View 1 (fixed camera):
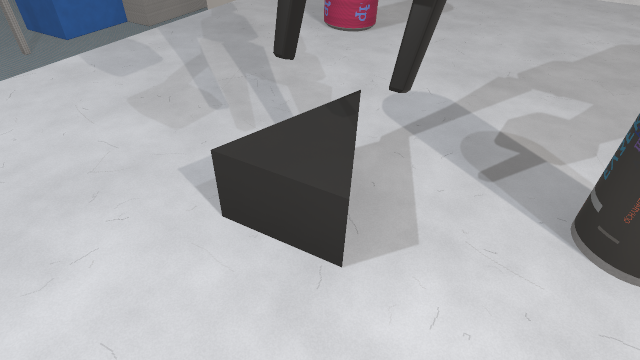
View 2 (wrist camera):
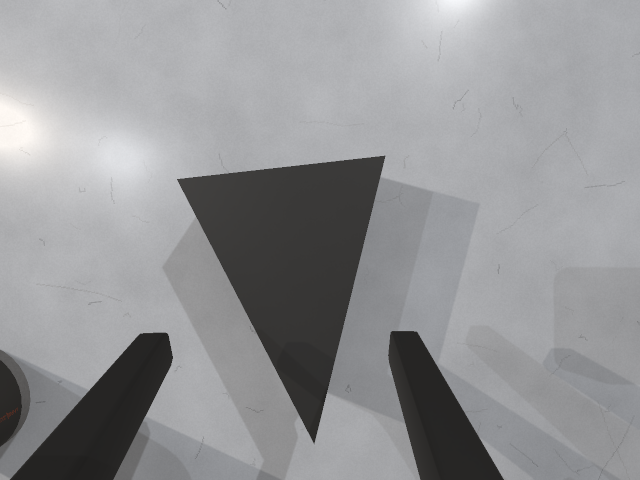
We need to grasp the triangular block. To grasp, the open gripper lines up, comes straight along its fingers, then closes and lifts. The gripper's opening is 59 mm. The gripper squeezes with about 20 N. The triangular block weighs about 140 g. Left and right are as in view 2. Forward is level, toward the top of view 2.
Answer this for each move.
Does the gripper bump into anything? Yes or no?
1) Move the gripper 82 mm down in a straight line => Yes
